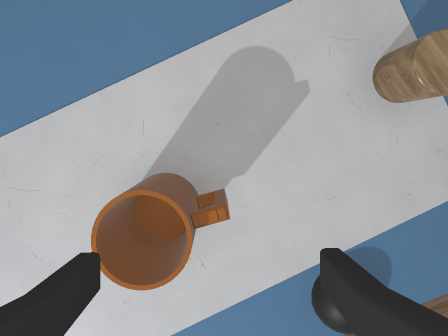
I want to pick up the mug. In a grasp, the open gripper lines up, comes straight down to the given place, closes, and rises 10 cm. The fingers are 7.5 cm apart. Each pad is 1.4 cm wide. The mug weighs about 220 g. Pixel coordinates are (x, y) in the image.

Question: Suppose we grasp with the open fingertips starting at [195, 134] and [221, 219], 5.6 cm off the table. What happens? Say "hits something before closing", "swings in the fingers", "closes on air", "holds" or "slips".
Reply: holds
